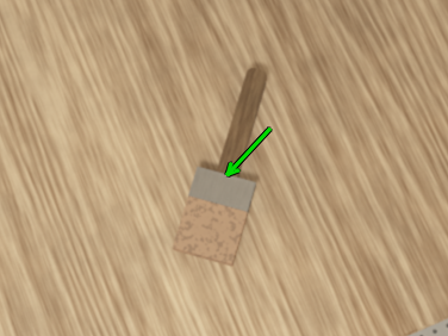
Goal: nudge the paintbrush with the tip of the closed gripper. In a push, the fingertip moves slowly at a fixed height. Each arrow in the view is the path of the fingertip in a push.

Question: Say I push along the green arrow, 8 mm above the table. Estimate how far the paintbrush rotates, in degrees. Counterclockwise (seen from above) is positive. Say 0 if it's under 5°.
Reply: 19
